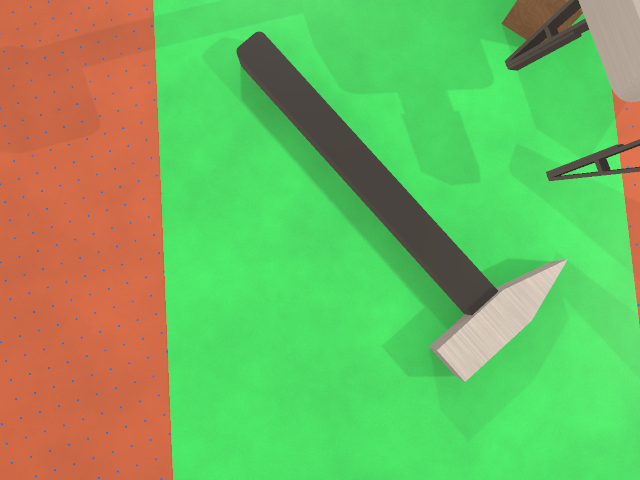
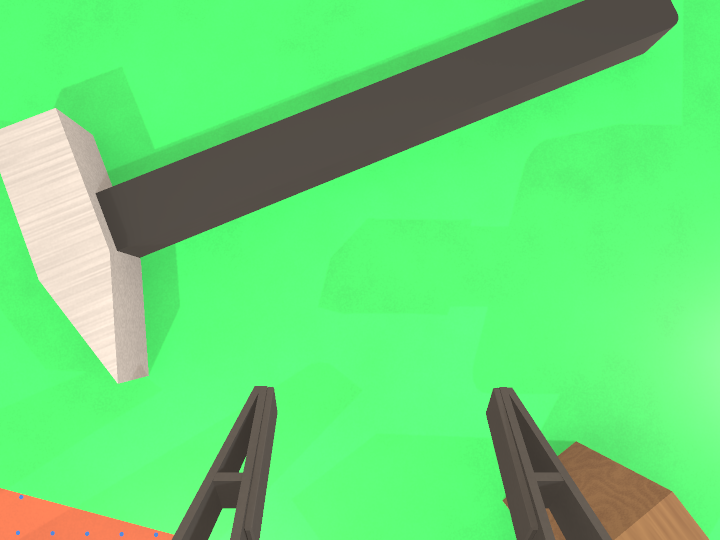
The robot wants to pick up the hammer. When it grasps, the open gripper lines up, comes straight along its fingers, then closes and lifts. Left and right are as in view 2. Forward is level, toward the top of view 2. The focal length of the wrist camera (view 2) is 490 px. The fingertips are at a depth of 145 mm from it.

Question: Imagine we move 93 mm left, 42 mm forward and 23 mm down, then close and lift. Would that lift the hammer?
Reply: Yes.

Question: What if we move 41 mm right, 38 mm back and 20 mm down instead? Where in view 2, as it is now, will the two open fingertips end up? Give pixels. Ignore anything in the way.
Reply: (408, 508) and (599, 508)

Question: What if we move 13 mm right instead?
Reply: (319, 399) and (531, 399)

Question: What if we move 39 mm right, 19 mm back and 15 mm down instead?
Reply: (403, 453) and (597, 453)

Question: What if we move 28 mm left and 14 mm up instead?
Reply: (161, 409) and (397, 410)

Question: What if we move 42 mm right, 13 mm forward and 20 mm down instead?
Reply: (409, 349) and (593, 350)

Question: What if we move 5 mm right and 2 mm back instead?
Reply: (291, 405) and (504, 406)

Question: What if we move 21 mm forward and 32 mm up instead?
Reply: (257, 327) and (524, 328)
